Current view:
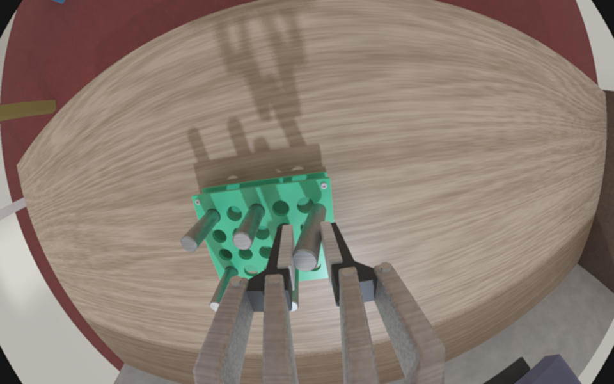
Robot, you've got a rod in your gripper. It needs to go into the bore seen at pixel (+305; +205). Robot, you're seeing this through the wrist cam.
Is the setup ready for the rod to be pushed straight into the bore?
Not yet. Tilt the rod's back end 9° to the right and 4° further from the camera, pivoting on its tip. Move the rod 9.5 mm to the left and 2.1 mm nearer to the camera. Then push it straight in.
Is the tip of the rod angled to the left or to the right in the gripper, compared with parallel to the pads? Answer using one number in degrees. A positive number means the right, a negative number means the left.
10
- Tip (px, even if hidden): x=318, y=210
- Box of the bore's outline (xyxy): [296, 197, 314, 213]
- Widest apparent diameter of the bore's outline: 18 px
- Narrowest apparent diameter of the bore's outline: 16 px
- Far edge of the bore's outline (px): x=306, y=213
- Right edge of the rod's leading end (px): x=325, y=210
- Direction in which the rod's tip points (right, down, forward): [0.14, -0.26, 0.96]
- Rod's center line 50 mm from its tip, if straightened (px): x=324, y=244
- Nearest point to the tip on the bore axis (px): x=305, y=209
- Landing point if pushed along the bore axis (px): x=317, y=206
